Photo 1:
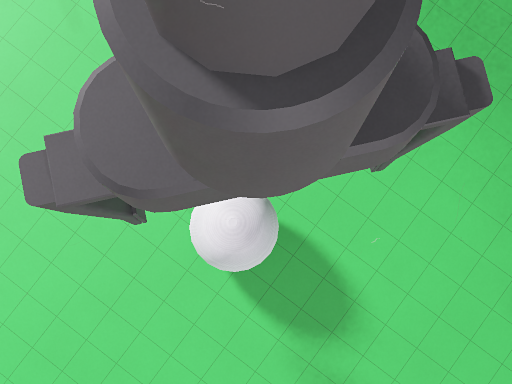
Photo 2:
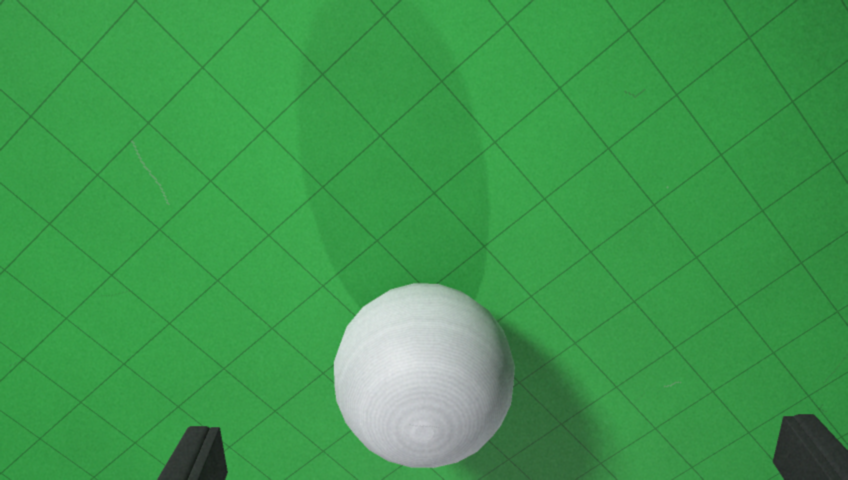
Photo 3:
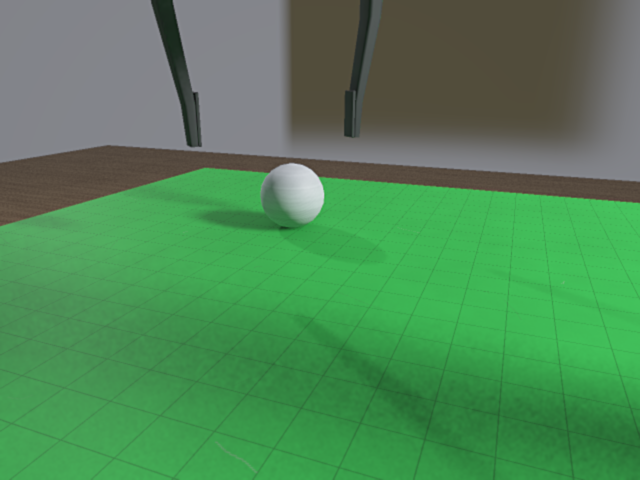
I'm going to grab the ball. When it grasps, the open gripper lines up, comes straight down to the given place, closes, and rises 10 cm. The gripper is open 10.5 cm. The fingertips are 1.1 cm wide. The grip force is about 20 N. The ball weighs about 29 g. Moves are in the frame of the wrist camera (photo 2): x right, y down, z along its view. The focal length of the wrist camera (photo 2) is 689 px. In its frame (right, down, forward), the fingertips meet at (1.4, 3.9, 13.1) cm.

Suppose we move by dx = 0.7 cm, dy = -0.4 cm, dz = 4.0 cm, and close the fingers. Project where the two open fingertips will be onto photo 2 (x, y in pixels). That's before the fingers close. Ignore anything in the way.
(297, 383) and (721, 374)

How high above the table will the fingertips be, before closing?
2.5 cm

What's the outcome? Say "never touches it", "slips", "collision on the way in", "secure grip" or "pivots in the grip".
secure grip

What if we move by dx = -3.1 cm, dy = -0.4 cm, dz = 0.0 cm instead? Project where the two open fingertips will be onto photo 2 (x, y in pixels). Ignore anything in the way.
(61, 428) and (612, 417)

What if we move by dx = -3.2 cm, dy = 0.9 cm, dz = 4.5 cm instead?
(151, 429) and (562, 421)

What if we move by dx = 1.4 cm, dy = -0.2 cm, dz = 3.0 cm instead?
(320, 399) and (768, 390)
